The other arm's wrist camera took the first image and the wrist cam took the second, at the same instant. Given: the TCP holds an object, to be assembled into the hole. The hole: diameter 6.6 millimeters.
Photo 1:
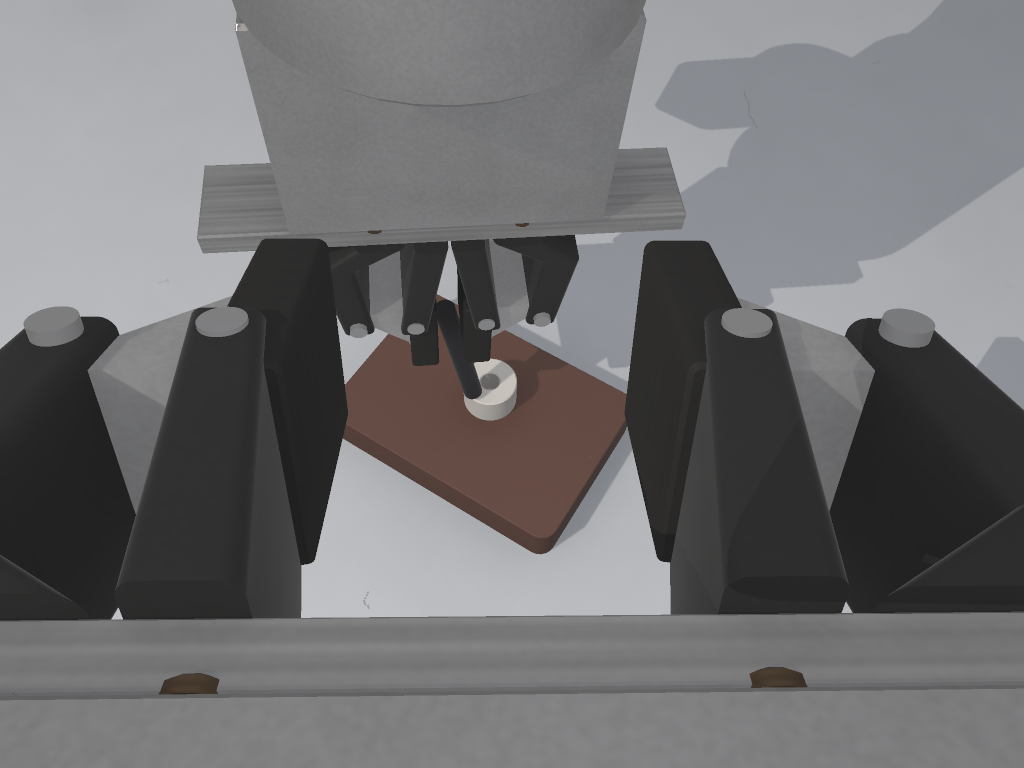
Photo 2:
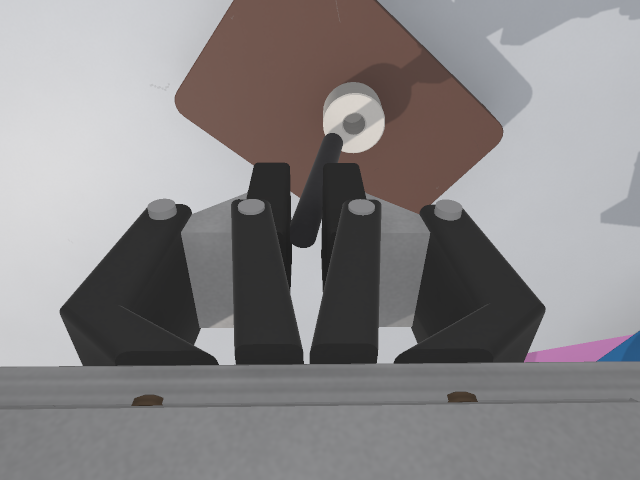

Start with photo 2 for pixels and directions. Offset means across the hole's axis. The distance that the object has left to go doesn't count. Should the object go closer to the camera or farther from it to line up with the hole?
Closer

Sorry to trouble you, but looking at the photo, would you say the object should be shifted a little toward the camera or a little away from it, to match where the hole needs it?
toward

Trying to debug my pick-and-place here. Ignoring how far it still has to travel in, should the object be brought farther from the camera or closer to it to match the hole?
Closer

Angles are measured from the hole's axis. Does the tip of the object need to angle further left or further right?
Further left

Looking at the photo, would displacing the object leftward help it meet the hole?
No

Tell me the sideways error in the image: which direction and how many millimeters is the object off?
Left, 6.9 mm
